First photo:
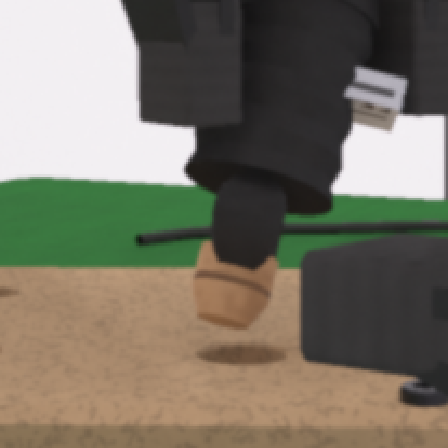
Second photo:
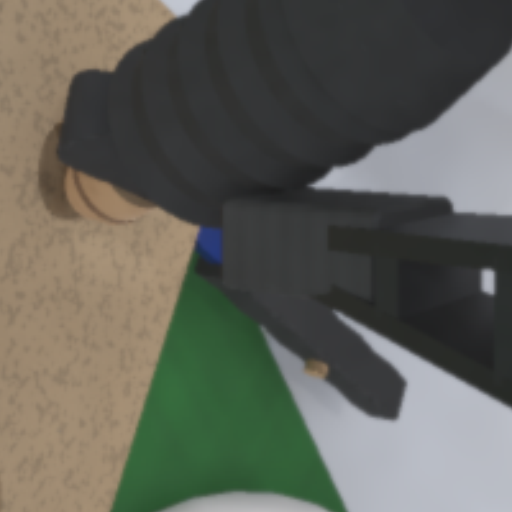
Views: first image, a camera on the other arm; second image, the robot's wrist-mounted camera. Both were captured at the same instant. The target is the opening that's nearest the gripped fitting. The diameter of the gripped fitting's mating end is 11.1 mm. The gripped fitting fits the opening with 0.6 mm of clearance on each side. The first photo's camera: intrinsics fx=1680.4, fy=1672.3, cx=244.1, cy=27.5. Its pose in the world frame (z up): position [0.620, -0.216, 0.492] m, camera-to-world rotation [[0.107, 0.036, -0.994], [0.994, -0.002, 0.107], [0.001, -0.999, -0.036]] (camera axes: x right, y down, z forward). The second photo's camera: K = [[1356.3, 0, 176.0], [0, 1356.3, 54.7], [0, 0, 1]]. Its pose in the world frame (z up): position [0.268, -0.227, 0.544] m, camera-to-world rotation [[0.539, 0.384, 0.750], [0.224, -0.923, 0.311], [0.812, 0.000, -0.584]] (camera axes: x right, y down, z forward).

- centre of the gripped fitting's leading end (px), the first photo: (222, 321)
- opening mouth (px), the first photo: (243, 353)
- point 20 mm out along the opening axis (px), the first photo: (243, 210)
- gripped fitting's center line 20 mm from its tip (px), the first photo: (258, 187)
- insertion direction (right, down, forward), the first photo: [0.00, 1.00, 0.04]
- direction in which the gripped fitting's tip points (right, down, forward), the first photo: [-0.25, 0.90, -0.35]
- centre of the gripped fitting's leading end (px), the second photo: (91, 190)
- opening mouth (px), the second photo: (73, 169)
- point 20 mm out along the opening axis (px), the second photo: (209, 178)
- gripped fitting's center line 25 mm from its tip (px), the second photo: (222, 112)
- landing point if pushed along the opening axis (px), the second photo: (63, 188)
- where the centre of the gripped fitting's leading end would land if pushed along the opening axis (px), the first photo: (222, 352)
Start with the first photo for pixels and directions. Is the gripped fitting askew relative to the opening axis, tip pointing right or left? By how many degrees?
15 deg left
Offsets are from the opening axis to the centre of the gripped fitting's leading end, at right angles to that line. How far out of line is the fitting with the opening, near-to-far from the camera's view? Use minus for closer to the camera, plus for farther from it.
+0.7 mm
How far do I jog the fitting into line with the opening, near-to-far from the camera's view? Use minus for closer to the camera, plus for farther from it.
-0.7 mm
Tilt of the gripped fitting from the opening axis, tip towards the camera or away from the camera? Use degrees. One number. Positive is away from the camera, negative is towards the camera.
-23
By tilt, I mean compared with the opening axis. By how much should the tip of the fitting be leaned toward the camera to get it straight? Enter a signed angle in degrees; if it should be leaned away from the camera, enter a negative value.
-23°
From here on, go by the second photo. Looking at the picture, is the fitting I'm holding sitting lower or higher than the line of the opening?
lower
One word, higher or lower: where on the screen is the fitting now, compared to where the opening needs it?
lower
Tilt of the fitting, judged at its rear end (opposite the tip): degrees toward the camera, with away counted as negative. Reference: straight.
16°
